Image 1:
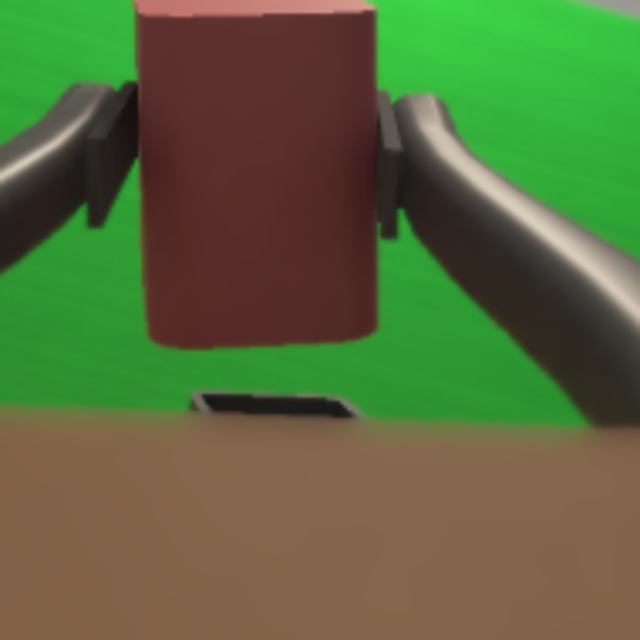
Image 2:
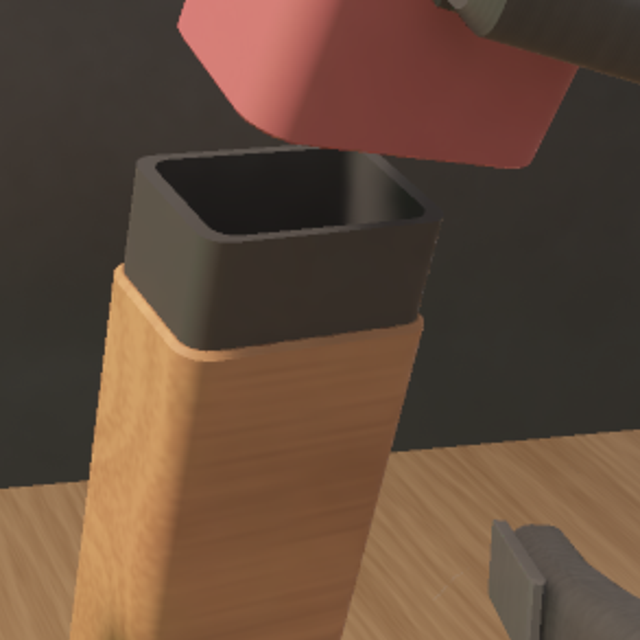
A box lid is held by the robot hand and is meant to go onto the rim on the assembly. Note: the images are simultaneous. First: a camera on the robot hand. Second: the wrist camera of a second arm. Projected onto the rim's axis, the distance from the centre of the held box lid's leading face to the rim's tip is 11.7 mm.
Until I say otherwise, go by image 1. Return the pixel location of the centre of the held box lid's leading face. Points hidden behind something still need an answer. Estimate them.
[253, 302]

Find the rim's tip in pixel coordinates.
[285, 415]

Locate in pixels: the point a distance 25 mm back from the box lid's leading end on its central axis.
[248, 56]

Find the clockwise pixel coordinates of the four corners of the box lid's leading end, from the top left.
[140, 269], [338, 260], [387, 342], [148, 353]

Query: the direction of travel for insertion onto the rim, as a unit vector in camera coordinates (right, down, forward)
[-0.07, 1.00, -0.02]

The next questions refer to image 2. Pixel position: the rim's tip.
[291, 188]

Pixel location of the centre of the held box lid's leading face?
[357, 94]

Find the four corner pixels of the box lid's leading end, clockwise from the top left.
[161, 11], [439, 55], [549, 174], [256, 142]

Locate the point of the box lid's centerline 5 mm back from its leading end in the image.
[378, 44]

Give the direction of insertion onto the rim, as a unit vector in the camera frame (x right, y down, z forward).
[-0.17, 0.78, 0.60]

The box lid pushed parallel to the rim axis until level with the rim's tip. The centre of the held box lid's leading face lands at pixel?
[333, 209]

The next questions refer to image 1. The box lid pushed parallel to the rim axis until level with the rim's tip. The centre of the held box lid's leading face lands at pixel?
[245, 418]

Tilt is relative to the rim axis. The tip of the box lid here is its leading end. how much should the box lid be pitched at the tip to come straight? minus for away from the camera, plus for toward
+9°

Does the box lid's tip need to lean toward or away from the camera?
It needs to lean toward the camera.

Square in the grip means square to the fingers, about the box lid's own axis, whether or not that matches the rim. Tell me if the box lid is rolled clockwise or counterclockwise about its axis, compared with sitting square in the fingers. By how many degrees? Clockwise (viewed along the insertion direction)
counterclockwise, 7°

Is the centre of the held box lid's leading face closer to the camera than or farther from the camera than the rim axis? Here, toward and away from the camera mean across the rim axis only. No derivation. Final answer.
closer

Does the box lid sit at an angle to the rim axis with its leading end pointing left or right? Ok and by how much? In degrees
right, 5°

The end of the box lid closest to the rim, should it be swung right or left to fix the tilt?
It should be swung left.

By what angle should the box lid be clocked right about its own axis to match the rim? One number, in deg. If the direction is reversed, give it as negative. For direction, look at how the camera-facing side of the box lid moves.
3

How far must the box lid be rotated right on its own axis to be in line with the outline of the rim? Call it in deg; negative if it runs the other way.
3

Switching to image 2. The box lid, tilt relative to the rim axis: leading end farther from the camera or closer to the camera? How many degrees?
0°
